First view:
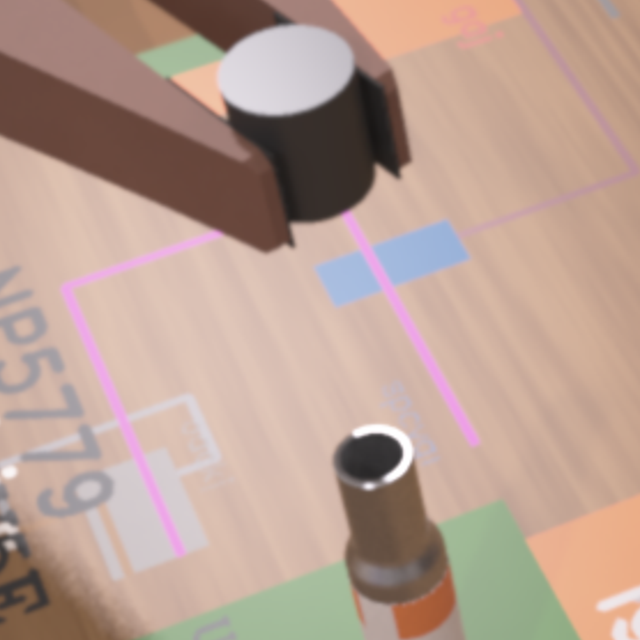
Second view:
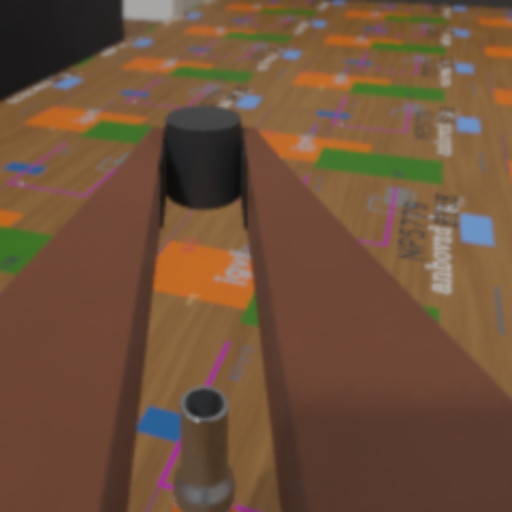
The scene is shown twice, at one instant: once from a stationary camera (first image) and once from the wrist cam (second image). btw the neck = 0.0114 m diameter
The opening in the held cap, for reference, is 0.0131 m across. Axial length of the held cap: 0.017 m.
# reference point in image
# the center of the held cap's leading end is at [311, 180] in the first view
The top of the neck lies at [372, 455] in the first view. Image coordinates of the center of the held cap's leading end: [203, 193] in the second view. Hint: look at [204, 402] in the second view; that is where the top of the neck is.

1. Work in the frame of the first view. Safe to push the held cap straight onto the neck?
Yes. It's lined up and straight, so guide it straight on.
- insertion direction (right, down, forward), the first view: [0.07, 0.62, 0.78]
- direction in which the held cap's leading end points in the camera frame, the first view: [0.07, 0.62, 0.78]
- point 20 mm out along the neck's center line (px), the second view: [204, 325]
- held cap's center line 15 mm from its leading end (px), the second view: [203, 128]
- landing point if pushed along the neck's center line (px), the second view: [203, 400]
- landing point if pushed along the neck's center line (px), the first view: [376, 457]
